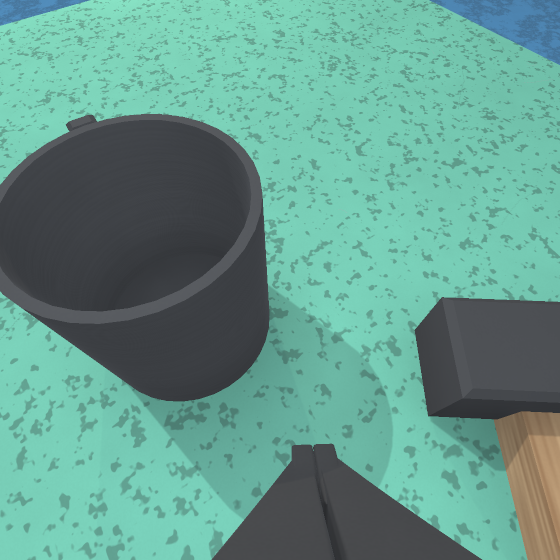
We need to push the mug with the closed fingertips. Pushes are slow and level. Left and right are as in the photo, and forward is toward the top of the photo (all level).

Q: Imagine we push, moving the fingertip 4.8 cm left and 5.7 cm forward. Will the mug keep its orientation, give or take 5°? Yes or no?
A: Yes
